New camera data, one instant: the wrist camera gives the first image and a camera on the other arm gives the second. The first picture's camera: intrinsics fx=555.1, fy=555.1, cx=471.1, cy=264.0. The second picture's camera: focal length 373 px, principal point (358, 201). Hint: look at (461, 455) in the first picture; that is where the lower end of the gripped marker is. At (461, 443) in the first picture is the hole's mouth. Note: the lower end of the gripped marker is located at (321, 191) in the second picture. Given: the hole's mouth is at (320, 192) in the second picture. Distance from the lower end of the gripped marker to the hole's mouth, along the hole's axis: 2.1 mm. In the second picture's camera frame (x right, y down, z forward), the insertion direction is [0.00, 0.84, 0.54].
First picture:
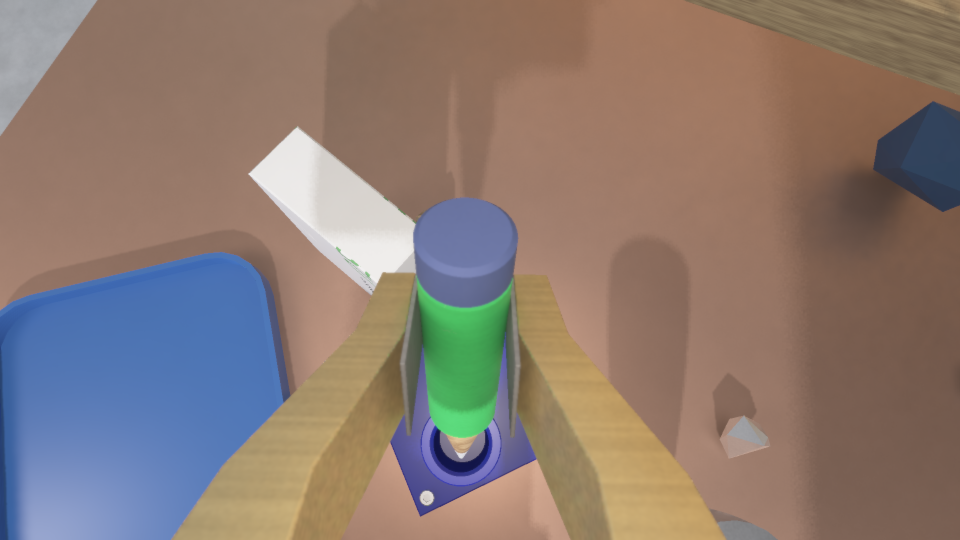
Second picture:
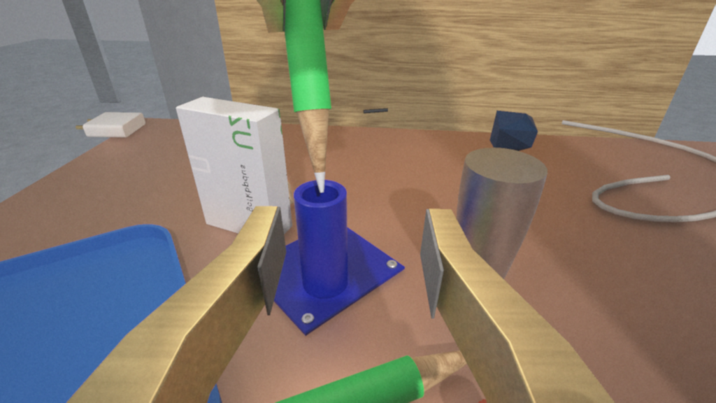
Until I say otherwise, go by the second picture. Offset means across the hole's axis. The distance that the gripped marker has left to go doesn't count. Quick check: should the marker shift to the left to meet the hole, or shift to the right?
It should shift to the left.
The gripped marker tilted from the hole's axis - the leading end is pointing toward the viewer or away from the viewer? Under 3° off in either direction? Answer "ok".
Toward
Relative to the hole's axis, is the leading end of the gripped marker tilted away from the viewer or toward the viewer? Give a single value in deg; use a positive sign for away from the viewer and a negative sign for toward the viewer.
-23
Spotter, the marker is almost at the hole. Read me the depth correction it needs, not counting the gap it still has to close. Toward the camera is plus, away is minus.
-3 mm
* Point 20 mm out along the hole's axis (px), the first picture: (460, 446)
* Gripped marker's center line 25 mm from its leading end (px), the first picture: (461, 423)
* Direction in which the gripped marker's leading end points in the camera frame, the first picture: [-0.02, 0.61, 0.79]
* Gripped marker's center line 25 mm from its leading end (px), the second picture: (315, 137)
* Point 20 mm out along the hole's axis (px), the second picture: (318, 153)
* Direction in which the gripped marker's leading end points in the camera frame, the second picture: [0.09, 0.98, 0.18]
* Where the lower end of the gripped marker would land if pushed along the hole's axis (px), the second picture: (322, 195)
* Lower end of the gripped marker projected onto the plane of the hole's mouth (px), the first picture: (461, 455)
